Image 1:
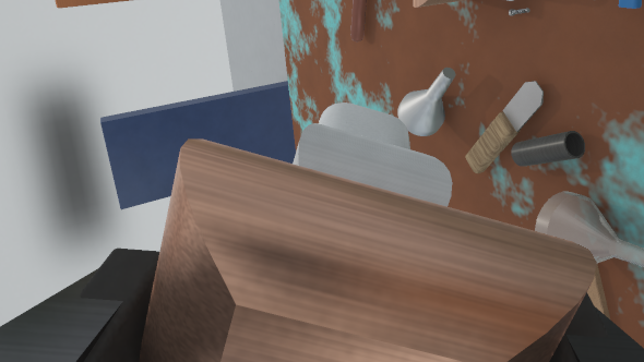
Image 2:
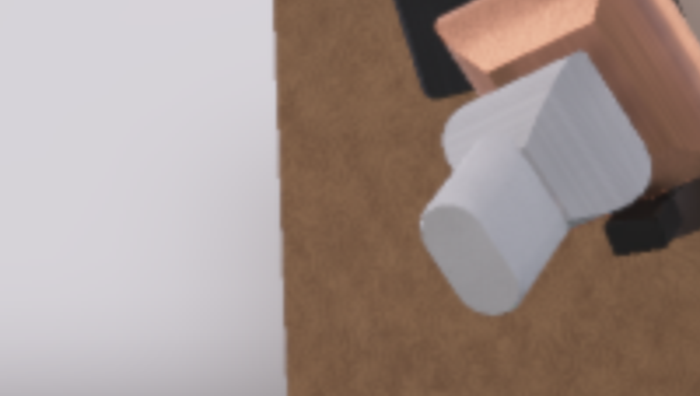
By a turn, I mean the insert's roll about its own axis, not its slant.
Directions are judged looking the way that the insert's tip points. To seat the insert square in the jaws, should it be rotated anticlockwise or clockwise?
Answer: Anticlockwise

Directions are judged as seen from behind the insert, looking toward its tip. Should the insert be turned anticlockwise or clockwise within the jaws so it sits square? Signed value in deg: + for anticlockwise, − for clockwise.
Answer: 12

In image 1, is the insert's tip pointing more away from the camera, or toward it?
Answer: Away
